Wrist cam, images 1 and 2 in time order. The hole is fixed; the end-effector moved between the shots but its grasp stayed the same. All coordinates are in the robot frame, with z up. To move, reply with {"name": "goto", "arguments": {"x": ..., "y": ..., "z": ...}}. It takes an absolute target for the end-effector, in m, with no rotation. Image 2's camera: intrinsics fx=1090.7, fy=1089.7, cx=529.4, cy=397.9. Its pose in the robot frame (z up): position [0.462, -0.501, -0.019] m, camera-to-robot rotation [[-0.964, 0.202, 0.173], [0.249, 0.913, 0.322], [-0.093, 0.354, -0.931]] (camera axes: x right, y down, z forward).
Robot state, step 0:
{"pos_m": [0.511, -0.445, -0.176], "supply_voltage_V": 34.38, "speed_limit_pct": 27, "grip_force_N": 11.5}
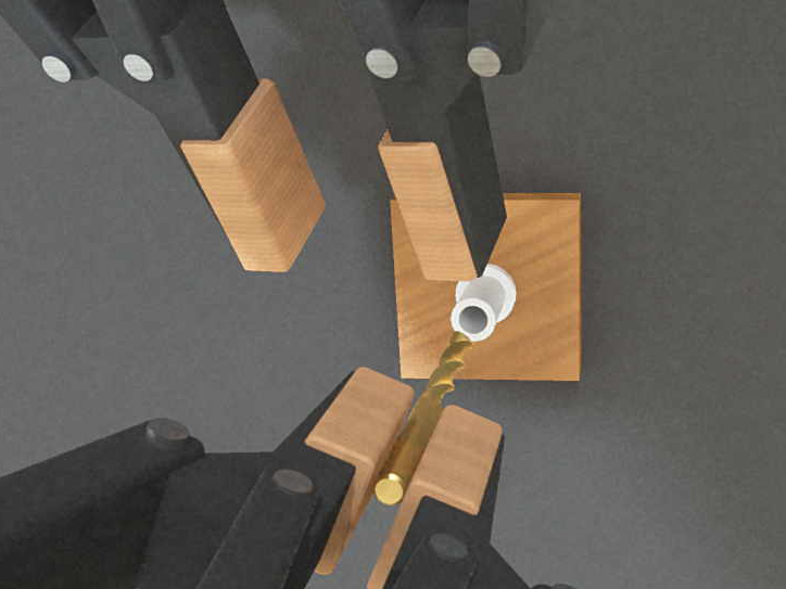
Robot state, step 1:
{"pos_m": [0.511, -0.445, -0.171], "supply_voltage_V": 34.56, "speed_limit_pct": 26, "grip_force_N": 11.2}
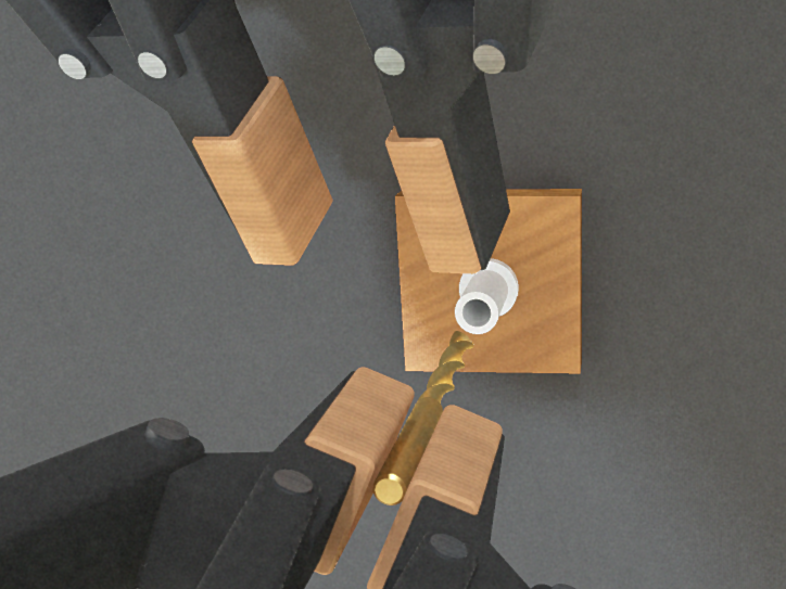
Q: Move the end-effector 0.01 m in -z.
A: {"name": "goto", "arguments": {"x": 0.511, "y": -0.445, "z": -0.181}}

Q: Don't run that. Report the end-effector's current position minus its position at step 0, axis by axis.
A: [0.000, 0.000, 0.005]

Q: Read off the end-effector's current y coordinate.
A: -0.445 m
